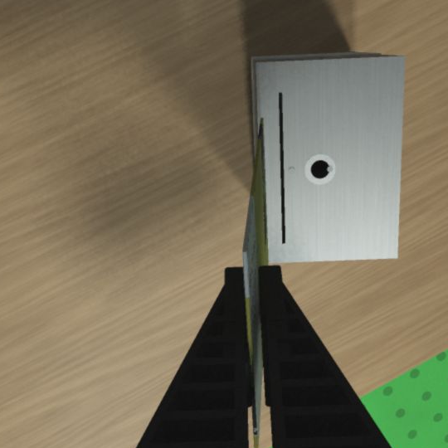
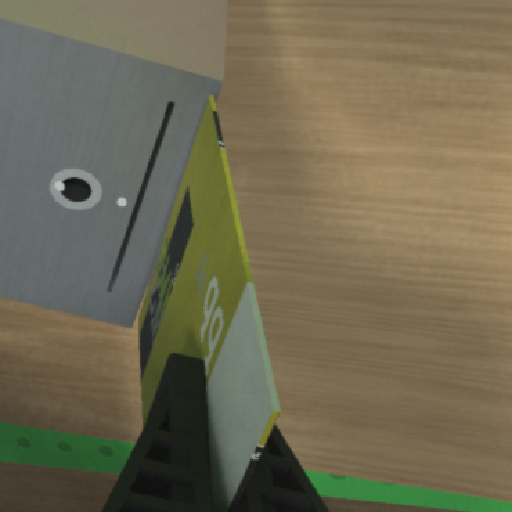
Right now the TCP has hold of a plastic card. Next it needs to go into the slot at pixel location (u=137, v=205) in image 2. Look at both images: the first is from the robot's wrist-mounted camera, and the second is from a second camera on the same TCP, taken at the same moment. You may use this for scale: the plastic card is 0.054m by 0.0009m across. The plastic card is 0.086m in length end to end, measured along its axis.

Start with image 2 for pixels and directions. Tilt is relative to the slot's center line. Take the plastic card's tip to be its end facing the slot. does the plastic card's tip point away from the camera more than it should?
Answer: yes
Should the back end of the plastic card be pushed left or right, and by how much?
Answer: Left, 6°
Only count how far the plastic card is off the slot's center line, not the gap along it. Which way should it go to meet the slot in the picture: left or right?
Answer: Left
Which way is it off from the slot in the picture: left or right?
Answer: Right
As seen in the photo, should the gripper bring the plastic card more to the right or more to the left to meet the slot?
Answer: It should bring it more to the left.
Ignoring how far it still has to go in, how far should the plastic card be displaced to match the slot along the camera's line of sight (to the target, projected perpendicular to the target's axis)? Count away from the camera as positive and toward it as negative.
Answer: +5 mm
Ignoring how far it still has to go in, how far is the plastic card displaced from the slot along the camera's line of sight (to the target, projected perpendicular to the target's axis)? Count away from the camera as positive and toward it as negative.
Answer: -5 mm
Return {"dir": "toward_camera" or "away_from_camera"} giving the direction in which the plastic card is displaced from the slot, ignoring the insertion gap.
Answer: {"dir": "toward_camera"}
